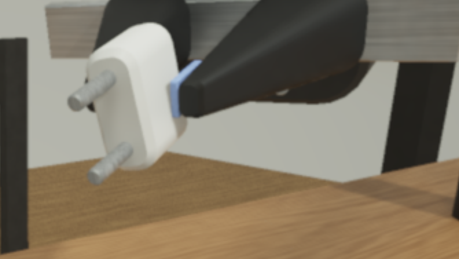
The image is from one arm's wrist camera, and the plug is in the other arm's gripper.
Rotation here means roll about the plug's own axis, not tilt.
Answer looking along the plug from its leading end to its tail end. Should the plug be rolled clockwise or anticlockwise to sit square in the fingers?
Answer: Clockwise
